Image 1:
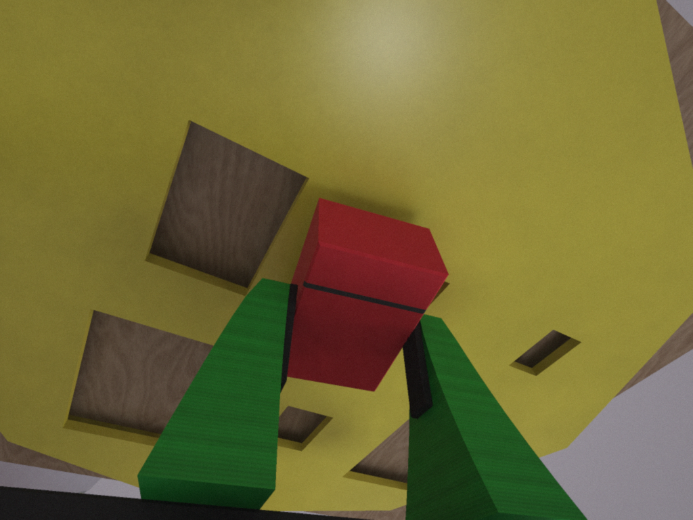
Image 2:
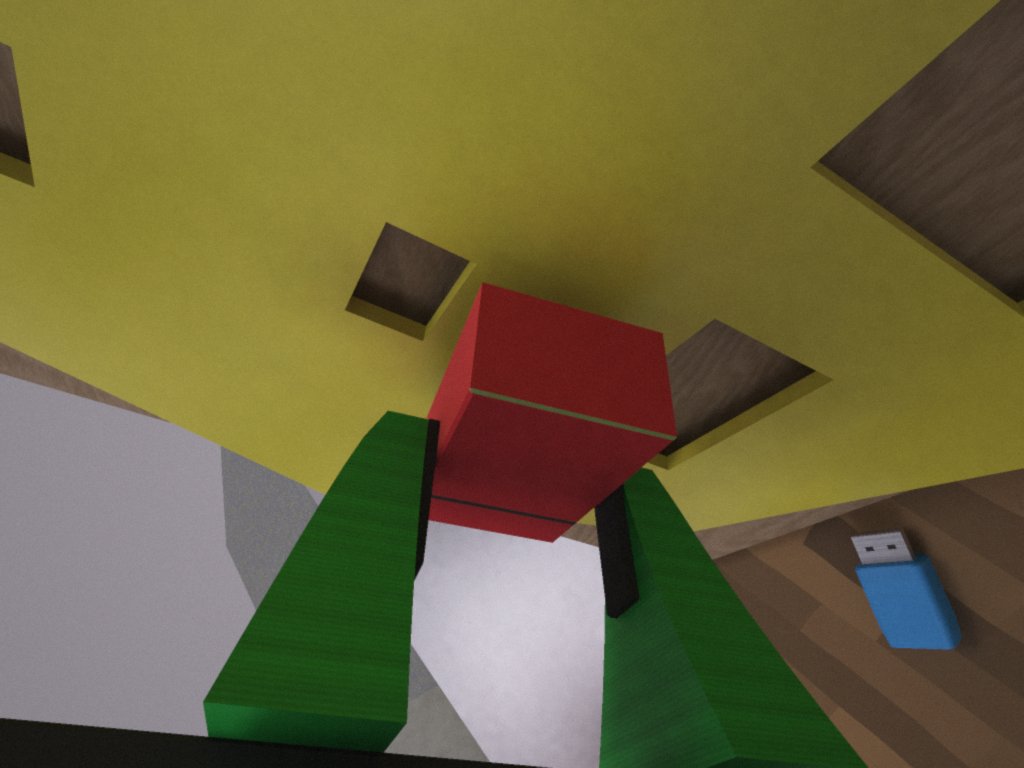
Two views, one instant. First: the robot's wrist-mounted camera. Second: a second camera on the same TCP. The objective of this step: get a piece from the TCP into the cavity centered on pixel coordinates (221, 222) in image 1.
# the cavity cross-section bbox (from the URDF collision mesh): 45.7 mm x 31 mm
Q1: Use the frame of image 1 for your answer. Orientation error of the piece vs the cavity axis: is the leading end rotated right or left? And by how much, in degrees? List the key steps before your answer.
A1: Leading end at (347, 278)
20 mm back along its center line: (351, 329)
If it were straight, that would be at (352, 329)
The difference has a component of 1.1 px left
At about 4.0 px/mm, that's 1.1 / 4.0 = 0.3 mm
Its tail end leans asin(0.3 / 20) = 1° that way, so its leading end points right
Answer: Right, 1°
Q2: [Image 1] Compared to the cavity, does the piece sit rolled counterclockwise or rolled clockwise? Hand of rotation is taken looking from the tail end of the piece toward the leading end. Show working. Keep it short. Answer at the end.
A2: Across its leading end, its midline runs from (298, 266) to (393, 289)
Matched to the cavity, that would run from (301, 259) to (389, 295)
So it's rolled about 11° counterclockwise
Answer: Counterclockwise
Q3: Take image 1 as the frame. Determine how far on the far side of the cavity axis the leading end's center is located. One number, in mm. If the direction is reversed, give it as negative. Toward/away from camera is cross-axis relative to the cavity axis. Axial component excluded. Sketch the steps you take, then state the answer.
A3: Image 1: leading end at (347, 278), cavity at (221, 222)
Image 2: leading end at (526, 384), cavity at (687, 408)
Let g be the gap along the axis, d the offset away from image 1's camera, and s the offset to the right in image 1
s ≈ 36.5 mm
In image 1 it looks 2.1 mm out along the axis: 0.55 g + 0.79 d - 0.25 s = 2.1
In image 2 it looks -7.9 mm out along the axis: 0.83 g - 0.48 d - 0.27 s = -7.9
Solving: g = 7.5 mm, d = 9.0 mm
Answer: 9.0
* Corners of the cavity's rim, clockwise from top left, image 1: (188, 119), (309, 178), (245, 296), (144, 260)
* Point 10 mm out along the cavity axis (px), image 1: (213, 242)
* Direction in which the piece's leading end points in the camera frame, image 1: [-0.04, -0.60, 0.80]
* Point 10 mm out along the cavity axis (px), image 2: (693, 449)
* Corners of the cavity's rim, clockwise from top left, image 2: (565, 432), (714, 318), (834, 379), (668, 470)
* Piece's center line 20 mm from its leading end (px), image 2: (521, 482)
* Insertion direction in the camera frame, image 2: [0.07, -0.81, 0.59]
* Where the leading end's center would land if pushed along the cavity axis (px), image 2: (527, 354)
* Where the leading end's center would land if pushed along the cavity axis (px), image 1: (345, 262)
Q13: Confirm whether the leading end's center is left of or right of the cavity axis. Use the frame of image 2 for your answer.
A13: Left
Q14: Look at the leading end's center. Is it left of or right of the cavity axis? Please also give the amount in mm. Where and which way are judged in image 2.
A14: Left, 31.0 mm
